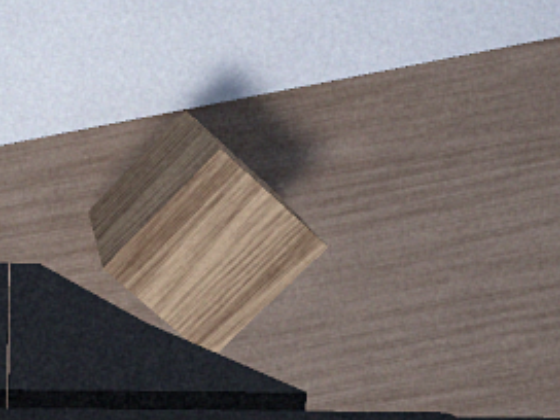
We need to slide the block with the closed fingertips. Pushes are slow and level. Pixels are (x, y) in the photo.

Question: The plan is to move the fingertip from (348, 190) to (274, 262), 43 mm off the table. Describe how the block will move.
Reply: It slides, and turns clockwise by about 30° (seen from above).
